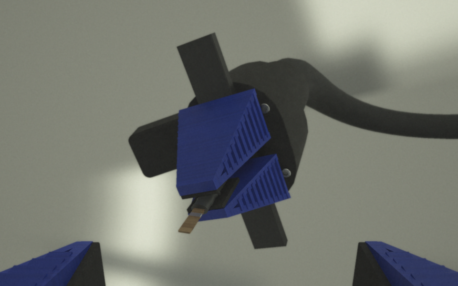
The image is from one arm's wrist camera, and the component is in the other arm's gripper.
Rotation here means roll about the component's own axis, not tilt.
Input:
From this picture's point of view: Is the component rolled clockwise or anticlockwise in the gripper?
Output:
clockwise
